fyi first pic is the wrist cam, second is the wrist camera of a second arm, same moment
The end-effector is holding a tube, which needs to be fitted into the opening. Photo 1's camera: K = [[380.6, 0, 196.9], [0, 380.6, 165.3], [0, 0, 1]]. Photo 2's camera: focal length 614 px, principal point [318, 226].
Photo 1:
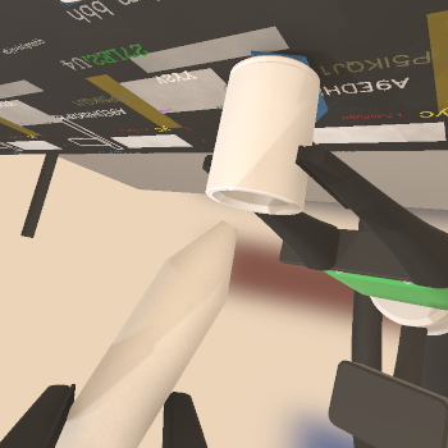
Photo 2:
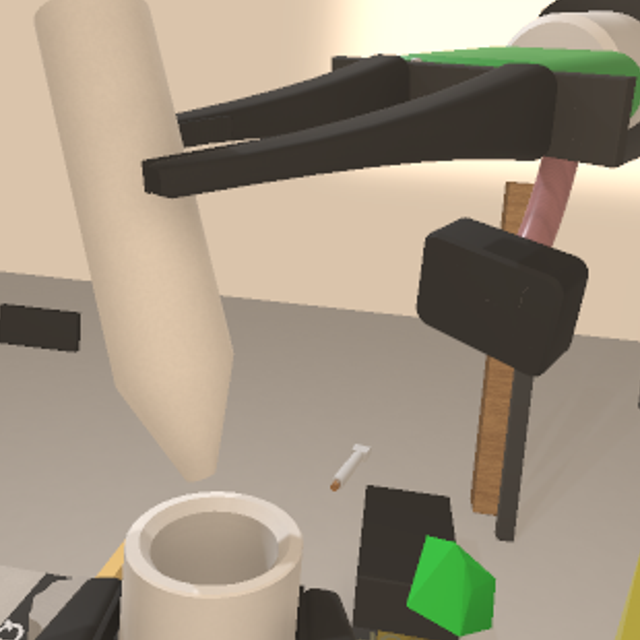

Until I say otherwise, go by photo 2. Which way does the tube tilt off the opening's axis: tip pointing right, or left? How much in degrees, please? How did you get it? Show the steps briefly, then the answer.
Tip at [201, 475]
50 mm back along its center line: [141, 222]
If it were straight, that would be at [219, 213]
The difference has a component of 81.9 px left
At about 5.37 px/mm, that's 81.9 / 5.37 = 15.3 mm
Its tail end leans asin(15.3 / 50) = 18° that way, so its tip points right
So: 18 deg right

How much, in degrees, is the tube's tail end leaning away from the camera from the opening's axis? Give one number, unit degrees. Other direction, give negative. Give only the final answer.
13

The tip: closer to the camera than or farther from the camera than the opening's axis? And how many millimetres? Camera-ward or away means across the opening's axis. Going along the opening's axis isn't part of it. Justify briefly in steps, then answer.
Photo 2: tip at [201, 475], opening at [216, 535]
Photo 1: tip at [230, 225], opening at [253, 202]
Let g be the gap along the axis, d the offset away from photo 2's camera, and s the offset to the right in photo 2
s ≈ -3.6 mm
In photo 2 it looks 10.1 mm out along the axis: 0.85 g + 0.53 d + 0.01 s = 10.1
In photo 1 it looks 8.5 mm out along the axis: 0.98 g - 0.15 d - 0.14 s = 8.5
Solving: g = 8.9 mm, d = 4.8 mm
So: 4.8 mm farther
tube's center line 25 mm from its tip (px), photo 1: [187, 293]
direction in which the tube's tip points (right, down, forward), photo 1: [0.55, -0.83, 0.15]
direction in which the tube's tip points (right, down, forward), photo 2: [0.25, 0.96, -0.09]
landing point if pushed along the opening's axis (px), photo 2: [197, 520]
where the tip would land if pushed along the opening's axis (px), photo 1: [235, 198]

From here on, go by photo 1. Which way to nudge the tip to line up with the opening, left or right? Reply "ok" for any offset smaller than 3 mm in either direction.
right
